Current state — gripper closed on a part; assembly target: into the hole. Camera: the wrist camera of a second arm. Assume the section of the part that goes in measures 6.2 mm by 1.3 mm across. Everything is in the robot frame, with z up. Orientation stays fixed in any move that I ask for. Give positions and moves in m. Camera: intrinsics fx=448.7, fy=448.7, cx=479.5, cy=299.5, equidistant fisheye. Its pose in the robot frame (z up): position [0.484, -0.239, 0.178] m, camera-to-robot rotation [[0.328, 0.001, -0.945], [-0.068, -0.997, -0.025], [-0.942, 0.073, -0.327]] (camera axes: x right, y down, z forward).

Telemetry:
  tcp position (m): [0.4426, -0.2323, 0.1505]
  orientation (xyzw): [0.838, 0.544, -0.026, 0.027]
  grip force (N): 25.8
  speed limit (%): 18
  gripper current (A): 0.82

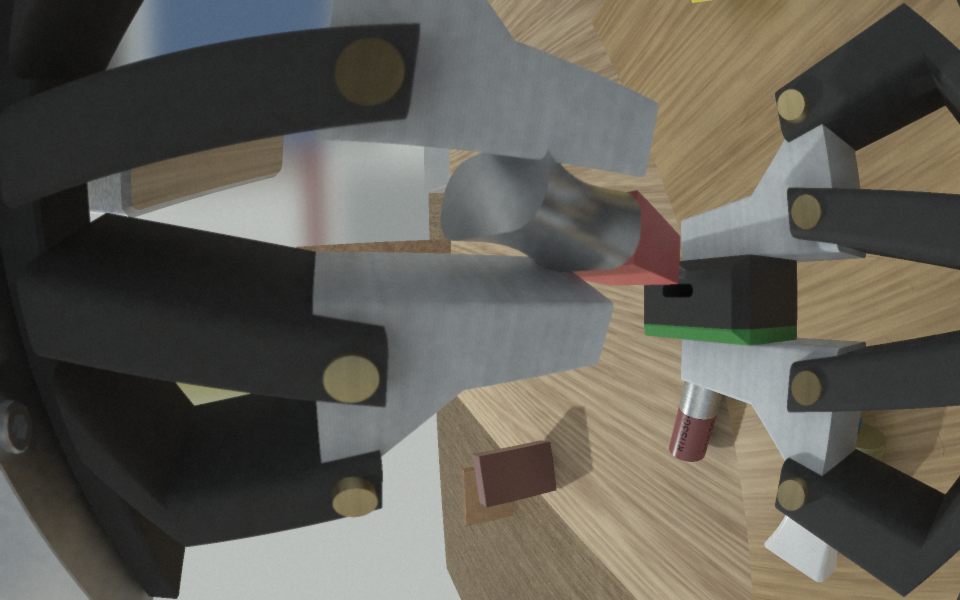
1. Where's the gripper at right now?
[0.4426, -0.2323, 0.1505]
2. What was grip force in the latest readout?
25.8 N
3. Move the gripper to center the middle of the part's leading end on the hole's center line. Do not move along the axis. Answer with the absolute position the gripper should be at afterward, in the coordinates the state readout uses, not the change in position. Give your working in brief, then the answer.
Now at [0.4426, -0.2323, 0.1505]
Move by [-0.0023, -0.0022, 0.0002]
x: 0.4426 - 0.0023 = 0.4403
y: -0.2323 - 0.0022 = -0.2345
z: 0.1505 + 0.0002 = 0.1507
=> [0.4403, -0.2345, 0.1507]
